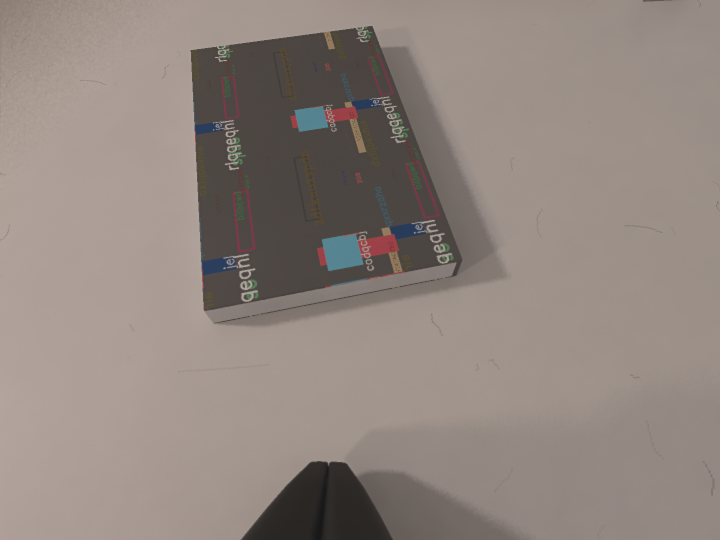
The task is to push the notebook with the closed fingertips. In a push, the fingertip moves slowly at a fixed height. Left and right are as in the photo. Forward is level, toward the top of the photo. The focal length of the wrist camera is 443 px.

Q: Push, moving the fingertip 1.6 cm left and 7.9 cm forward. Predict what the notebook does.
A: It slides along with almost no turn.
